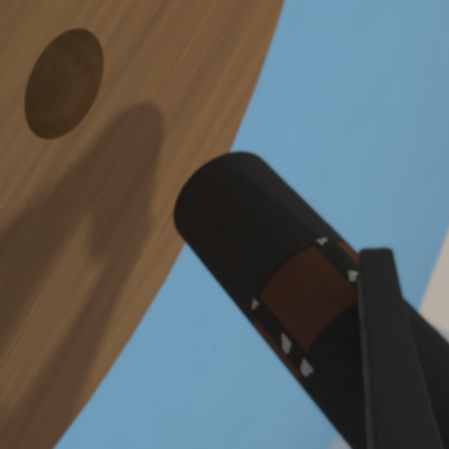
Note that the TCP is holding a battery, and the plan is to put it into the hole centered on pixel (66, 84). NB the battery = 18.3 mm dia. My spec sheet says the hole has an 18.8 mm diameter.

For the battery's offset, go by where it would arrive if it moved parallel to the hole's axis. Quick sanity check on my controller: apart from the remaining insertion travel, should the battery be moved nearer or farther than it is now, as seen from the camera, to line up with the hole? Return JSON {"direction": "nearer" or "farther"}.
{"direction": "nearer"}
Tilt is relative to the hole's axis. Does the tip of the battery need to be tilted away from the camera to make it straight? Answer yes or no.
no
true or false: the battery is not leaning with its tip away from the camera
false
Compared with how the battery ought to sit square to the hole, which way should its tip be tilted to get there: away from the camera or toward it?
Toward it
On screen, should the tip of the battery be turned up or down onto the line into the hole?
down
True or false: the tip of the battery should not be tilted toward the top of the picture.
True
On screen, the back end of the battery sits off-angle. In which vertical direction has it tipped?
Down
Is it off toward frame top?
No
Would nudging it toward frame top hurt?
No
